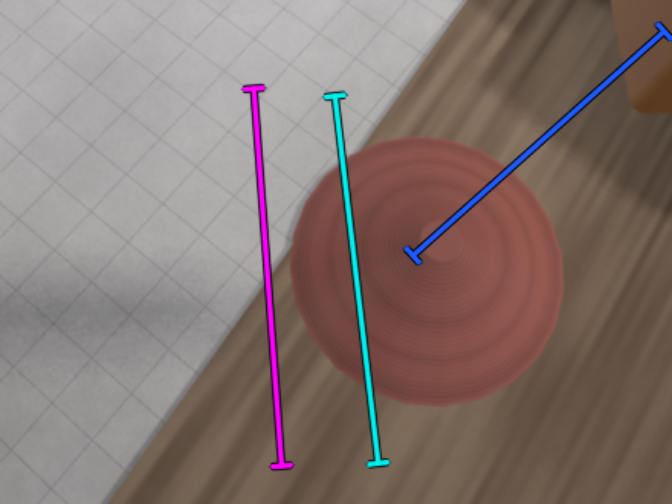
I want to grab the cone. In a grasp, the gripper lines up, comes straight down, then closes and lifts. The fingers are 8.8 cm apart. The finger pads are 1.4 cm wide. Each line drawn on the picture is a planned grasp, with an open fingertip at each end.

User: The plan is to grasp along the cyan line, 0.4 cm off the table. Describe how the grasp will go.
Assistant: It slips out of the fingers as they lift.
